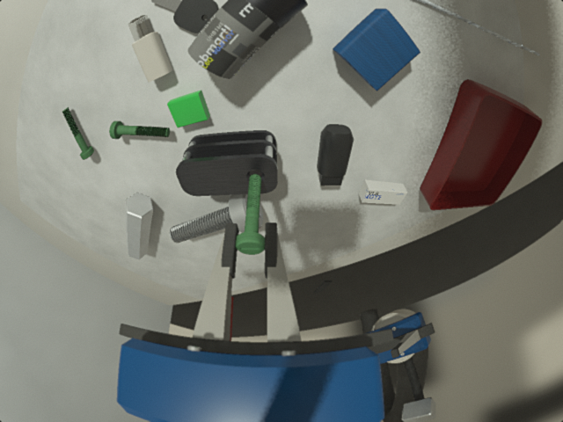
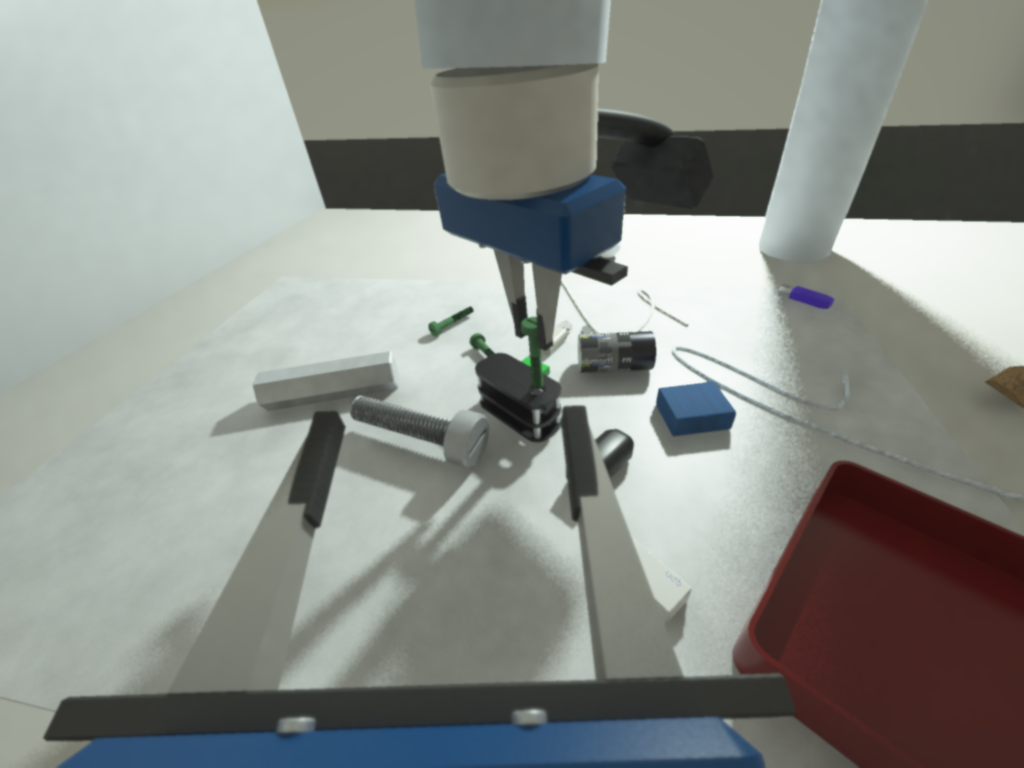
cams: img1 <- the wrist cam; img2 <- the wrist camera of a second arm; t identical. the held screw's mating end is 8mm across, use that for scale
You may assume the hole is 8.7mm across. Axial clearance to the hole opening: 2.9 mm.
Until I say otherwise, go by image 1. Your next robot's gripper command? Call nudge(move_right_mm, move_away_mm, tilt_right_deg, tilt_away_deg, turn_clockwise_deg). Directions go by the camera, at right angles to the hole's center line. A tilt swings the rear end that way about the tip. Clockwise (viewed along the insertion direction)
nudge(0.1, 0.7, 0, -2, 0)
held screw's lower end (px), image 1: [255, 178]
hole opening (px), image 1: [255, 176]
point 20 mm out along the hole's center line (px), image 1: [254, 198]
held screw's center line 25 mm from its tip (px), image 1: [253, 207]
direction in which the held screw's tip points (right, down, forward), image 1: [-0.03, -0.78, 0.63]
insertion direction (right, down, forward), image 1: [-0.04, -0.76, 0.65]
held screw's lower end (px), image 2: [537, 385]
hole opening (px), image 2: [537, 389]
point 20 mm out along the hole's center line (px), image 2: [536, 366]
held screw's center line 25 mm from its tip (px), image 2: [535, 357]
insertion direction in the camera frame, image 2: [0.07, 0.77, 0.64]
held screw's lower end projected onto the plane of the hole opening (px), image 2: [537, 388]
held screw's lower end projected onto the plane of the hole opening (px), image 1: [255, 175]
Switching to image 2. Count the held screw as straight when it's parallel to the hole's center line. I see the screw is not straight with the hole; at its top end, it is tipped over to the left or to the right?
It is tipped to the left.
